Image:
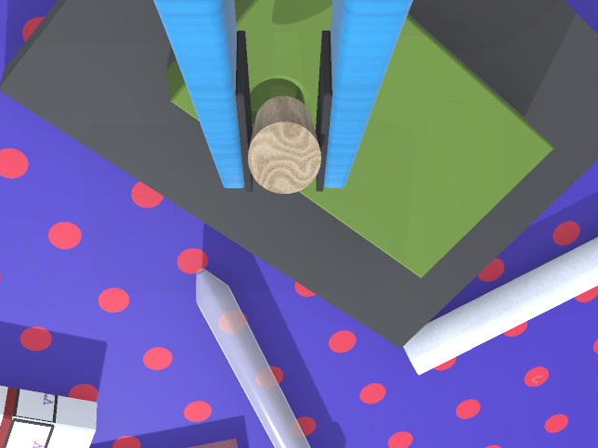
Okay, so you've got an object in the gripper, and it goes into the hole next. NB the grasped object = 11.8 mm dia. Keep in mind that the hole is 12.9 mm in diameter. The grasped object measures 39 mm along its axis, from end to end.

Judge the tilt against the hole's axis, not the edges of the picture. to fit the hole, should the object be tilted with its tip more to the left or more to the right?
left

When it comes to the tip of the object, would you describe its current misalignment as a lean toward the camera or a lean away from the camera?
Away

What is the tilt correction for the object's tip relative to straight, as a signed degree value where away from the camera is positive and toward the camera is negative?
-19°
